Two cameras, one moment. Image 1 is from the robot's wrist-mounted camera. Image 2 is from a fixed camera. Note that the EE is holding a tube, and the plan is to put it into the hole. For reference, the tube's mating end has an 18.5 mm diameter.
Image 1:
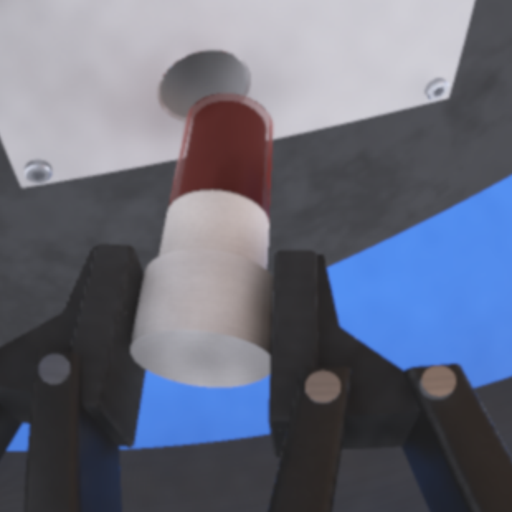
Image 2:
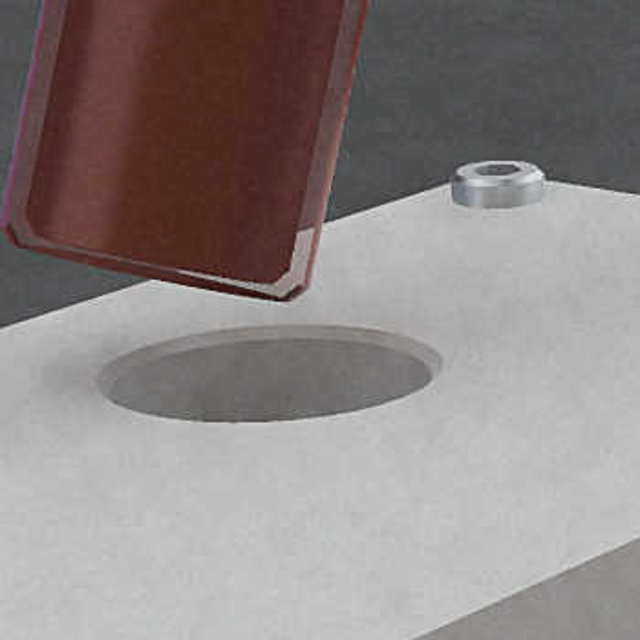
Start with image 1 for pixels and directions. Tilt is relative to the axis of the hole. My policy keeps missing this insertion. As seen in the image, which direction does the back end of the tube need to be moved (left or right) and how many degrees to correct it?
Right, 19 degrees
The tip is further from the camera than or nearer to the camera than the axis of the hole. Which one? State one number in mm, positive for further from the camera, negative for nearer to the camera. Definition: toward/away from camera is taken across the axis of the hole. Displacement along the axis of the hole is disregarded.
+6.1
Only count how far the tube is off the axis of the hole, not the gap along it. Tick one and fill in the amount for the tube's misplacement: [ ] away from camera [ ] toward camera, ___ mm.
Away from camera, 6.1 mm
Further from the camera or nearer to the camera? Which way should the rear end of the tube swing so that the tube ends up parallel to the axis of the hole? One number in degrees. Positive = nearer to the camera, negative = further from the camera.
-7
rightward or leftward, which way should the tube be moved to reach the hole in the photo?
leftward
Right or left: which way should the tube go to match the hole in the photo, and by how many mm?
Left, 2.6 mm
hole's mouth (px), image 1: x=204, y=88
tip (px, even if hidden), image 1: x=230, y=122
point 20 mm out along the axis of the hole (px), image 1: x=228, y=157
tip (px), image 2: x=151, y=272
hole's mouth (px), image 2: x=270, y=371
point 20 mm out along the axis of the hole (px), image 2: x=248, y=41
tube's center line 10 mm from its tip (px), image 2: x=185, y=107
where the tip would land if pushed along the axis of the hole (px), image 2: x=159, y=373
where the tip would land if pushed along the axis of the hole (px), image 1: x=222, y=103
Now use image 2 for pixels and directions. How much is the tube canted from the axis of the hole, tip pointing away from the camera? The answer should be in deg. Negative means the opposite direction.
-13
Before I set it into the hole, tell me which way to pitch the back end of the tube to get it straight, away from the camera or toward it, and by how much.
Toward the camera by 13°
